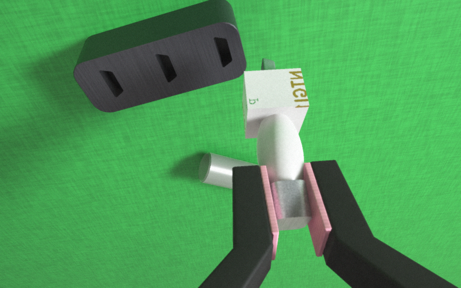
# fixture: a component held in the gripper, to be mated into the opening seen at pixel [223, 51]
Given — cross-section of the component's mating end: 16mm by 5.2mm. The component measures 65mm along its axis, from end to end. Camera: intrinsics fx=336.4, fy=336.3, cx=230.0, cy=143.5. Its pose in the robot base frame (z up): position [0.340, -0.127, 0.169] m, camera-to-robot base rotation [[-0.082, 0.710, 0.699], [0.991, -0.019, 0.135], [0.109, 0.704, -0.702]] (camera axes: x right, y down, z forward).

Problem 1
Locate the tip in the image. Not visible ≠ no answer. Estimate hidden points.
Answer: [266, 69]
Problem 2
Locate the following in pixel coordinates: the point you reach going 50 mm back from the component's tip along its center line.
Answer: [283, 182]
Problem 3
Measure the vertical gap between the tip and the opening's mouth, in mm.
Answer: 23.0 mm
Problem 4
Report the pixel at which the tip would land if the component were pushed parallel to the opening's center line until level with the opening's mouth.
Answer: [257, 42]
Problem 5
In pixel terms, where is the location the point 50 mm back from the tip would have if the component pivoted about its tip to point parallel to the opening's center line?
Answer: [296, 157]
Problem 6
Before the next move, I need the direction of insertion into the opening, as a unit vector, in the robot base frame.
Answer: [0.00, 0.00, -1.00]
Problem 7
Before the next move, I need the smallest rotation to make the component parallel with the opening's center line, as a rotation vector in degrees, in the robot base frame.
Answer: [0, -18, 0]
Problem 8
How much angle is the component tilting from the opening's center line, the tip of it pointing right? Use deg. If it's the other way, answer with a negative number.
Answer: 6
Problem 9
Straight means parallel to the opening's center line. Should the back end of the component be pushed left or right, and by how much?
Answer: Right, 6°
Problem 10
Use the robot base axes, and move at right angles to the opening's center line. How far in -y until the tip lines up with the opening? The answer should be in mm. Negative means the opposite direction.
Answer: 15.6
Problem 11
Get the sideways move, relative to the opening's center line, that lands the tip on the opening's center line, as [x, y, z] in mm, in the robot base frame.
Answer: [4.8, -15.6, 0.0]
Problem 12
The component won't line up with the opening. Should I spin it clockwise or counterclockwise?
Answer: Spin it 12° counterclockwise.
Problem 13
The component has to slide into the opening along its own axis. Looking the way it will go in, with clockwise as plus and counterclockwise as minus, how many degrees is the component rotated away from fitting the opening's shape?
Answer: +12°
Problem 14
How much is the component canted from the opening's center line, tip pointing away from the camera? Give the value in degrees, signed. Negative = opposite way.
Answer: -17
